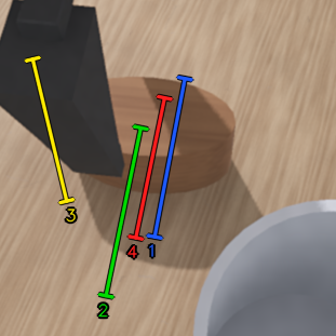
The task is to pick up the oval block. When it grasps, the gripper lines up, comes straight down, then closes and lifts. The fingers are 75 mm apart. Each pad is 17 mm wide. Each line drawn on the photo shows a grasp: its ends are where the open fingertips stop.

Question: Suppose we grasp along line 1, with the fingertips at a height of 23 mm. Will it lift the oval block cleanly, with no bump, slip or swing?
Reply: Yes.
